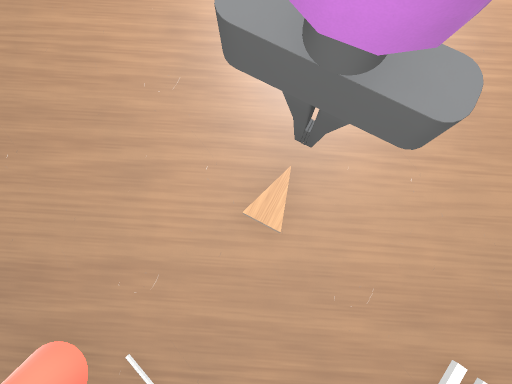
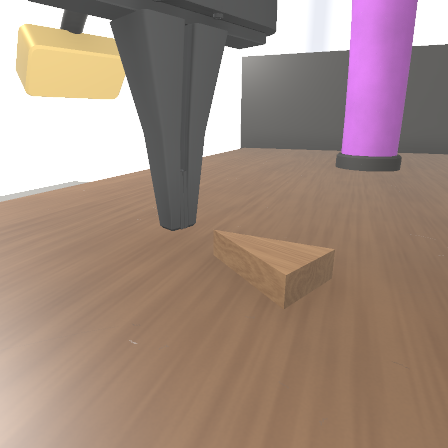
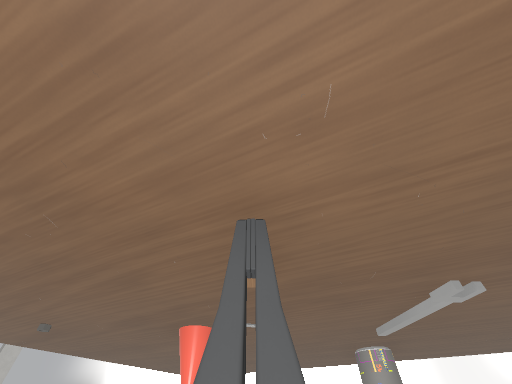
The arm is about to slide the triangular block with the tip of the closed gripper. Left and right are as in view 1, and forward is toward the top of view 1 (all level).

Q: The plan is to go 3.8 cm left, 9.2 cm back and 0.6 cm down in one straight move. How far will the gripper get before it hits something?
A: About 2.4 cm
